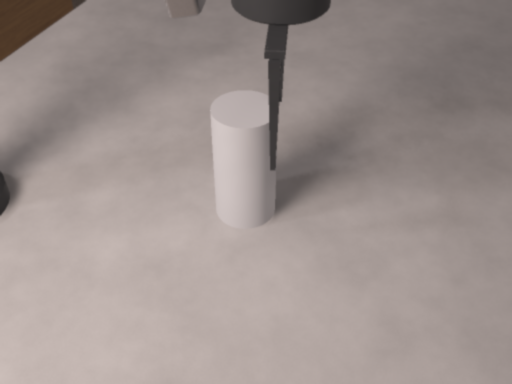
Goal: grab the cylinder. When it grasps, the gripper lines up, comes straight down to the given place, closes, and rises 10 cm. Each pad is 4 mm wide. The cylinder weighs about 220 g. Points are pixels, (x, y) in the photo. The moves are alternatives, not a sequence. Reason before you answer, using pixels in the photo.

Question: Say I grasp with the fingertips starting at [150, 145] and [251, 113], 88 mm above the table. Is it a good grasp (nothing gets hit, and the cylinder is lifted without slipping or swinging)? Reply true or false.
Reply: Way in: a finger hits the cylinder at [255, 91].
Answer: false

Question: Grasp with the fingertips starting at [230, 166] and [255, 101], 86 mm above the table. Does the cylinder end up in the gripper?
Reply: Way in: clear.
The fingers overlap it by 22 mm from their tips.
Width at the pads: 53 mm
Once gripped, the pads press on it head-on.
Weight: about 220 g
Center of mass: [244, 161], 1 mm horizontally from the middle of where it's gripped
The pads can hold that.
Answer: Yes

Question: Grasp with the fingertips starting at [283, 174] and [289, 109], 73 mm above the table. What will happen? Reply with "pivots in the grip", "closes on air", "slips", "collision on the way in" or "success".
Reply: Way in: clear.
Between the pads: nothing. They close 5 mm to the side of it.
Answer: closes on air

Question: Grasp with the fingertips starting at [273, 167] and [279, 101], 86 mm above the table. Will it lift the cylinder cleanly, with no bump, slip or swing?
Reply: Way in: clear.
The fingers overlap it by 23 mm from their tips.
They meet a corner or a slope.
That's too steep for friction to hold.
Answer: No

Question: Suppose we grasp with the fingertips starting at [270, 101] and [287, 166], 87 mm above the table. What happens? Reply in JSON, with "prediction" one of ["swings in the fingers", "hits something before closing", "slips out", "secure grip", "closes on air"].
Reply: Way in: clear.
The fingers overlap it by 21 mm from their tips.
They meet a corner or a slope.
That's too steep for friction to hold.
Answer: {"prediction": "slips out"}
